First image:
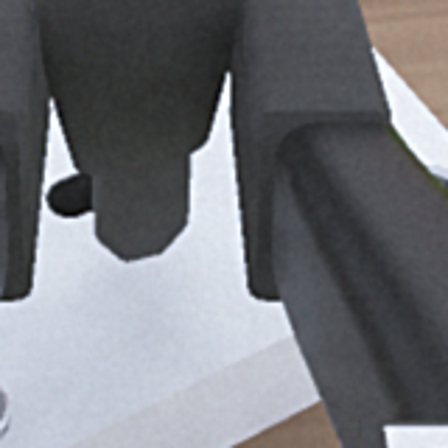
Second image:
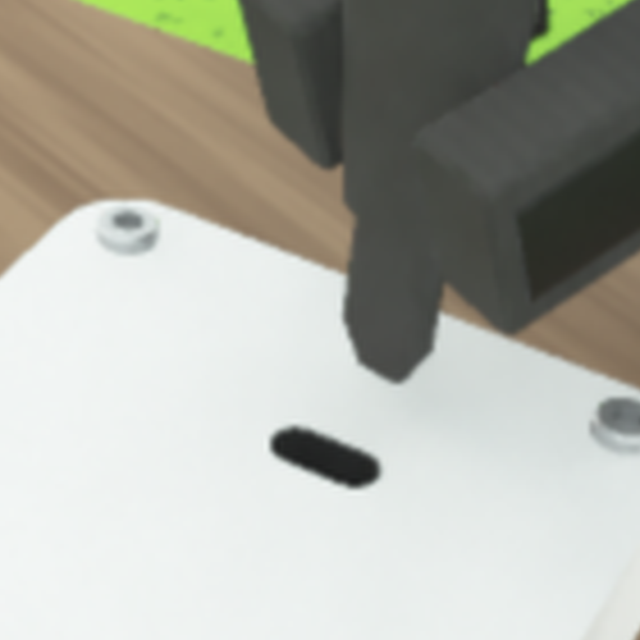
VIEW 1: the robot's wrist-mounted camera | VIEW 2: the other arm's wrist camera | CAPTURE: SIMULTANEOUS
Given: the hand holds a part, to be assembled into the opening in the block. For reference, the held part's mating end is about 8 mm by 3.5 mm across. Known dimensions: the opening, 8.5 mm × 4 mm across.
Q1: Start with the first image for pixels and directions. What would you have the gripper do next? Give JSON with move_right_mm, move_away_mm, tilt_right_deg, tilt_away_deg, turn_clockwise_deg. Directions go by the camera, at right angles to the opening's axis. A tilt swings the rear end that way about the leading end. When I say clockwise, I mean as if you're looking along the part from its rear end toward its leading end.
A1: {"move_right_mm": -4.1, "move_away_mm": 8.1, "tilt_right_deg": 0, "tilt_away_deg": 0, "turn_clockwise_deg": -13}
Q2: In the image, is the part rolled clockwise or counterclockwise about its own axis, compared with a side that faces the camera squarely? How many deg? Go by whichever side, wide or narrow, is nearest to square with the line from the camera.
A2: 16° counterclockwise
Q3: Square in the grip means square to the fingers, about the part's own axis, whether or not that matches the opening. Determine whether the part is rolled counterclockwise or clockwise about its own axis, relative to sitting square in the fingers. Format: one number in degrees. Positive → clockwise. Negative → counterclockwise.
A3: -16
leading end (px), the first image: (141,249)
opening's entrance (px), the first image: (93,187)
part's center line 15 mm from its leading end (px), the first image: (141,137)
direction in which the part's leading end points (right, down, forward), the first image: [0.00, 0.72, 0.69]
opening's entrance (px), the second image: (325,456)
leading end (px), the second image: (382,368)
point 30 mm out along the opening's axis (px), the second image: (370,123)
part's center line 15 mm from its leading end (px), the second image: (405,210)
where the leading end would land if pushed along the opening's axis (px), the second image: (378,391)
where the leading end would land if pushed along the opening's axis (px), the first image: (141,264)
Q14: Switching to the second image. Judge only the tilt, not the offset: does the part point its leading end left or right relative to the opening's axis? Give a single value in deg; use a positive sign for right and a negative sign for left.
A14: 0
